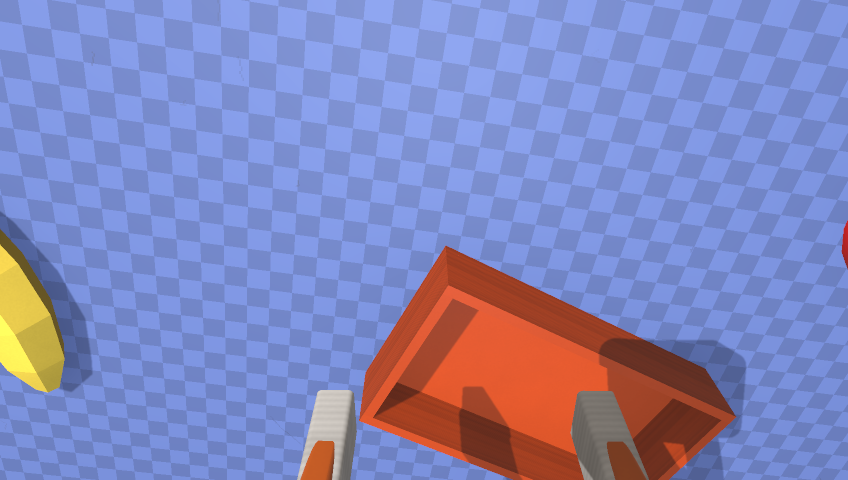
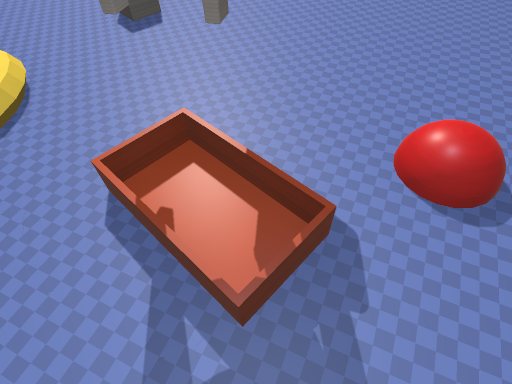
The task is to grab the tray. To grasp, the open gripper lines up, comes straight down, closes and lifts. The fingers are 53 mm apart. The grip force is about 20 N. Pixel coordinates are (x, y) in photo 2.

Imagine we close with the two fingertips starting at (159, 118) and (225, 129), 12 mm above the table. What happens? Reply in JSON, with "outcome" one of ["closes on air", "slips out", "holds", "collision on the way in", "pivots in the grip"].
{"outcome": "slips out"}
